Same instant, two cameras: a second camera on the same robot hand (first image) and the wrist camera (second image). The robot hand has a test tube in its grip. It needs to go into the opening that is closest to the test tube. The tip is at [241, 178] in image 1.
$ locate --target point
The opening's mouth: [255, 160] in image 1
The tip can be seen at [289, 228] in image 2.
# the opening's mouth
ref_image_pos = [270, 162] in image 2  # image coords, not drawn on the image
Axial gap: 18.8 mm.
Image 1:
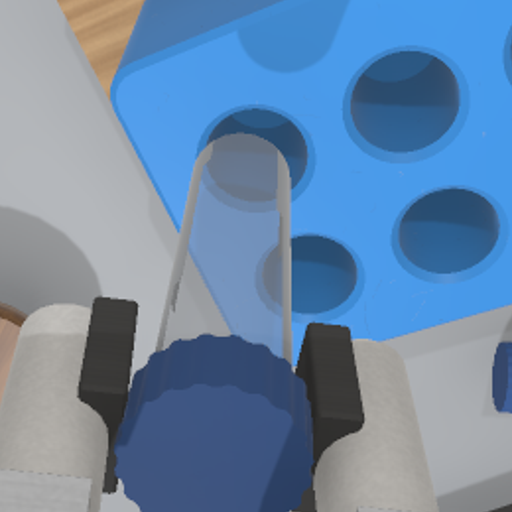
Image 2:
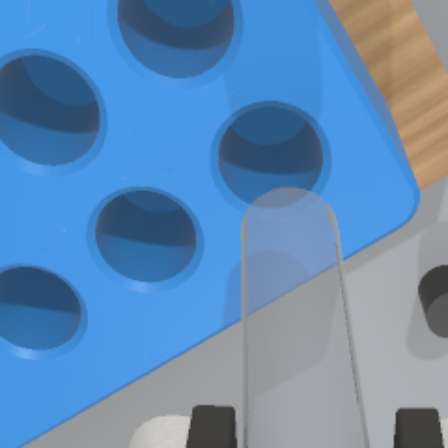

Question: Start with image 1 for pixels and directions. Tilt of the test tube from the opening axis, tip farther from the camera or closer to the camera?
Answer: Farther
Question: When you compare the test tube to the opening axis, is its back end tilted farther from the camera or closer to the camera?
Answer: Closer
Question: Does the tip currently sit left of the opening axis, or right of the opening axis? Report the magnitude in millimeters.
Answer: 2.5 mm left
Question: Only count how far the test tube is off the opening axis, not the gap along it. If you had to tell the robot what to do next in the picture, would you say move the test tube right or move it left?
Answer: I'd say move it right.
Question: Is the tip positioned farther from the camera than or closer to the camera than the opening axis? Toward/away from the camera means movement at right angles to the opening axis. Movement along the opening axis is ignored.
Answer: Closer
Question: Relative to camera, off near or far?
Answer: Near
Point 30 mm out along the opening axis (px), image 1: [248, 236]
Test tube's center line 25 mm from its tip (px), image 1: [235, 236]
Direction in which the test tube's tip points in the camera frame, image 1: [0.06, -0.53, 0.84]
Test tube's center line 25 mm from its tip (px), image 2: [295, 305]
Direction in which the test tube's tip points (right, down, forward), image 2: [-0.06, -0.70, 0.71]
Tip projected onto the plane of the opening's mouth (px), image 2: [285, 188]
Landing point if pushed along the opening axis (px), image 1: [246, 134]
